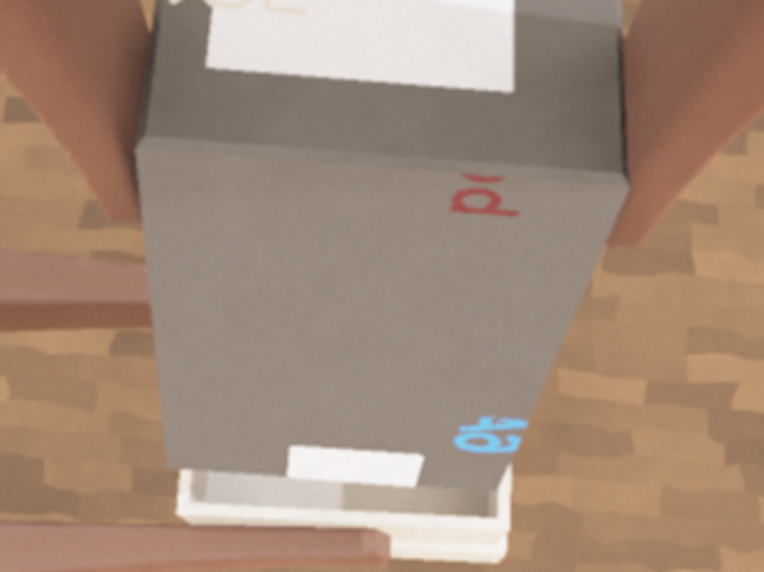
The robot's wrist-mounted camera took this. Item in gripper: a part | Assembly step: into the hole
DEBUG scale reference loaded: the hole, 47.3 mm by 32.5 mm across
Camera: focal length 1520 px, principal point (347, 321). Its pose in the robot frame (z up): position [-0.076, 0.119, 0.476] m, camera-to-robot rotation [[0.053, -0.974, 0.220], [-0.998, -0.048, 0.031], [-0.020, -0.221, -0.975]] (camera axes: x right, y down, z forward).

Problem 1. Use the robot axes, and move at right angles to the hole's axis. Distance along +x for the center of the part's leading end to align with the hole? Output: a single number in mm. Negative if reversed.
0.4

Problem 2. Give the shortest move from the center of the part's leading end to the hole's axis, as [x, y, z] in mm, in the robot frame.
[0.4, -0.8, 0.0]

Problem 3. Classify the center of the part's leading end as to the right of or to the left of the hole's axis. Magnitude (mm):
0.8 mm left

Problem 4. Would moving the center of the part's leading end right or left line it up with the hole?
right

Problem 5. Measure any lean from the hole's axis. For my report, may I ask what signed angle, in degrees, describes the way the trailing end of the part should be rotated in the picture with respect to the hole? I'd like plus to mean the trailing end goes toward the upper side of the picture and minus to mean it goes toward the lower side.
-14.4°

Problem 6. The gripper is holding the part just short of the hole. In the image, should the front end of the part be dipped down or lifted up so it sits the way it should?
up

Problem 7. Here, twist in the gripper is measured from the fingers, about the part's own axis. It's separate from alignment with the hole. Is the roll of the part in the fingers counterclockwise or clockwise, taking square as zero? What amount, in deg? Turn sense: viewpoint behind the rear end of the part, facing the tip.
0.2 degrees counterclockwise

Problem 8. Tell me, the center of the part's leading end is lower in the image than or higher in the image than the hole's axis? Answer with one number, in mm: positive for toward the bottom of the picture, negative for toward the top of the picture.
0.3

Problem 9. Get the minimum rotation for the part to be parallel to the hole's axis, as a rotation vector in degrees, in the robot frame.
[-5, -15, 0]

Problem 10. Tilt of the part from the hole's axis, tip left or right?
left

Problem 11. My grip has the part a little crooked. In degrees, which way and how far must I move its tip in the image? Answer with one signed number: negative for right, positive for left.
-5.4°
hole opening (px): (348, 406)
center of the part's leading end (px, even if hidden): (338, 382)
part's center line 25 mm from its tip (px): (350, 298)
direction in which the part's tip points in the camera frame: [-0.07, 0.46, 0.89]

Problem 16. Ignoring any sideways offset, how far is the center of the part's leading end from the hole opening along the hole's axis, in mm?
Hard to tell from nearly end-on: probably 10 to 35 mm. A look from the side would help.
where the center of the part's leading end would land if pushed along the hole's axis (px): (343, 408)
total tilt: 15.4 degrees
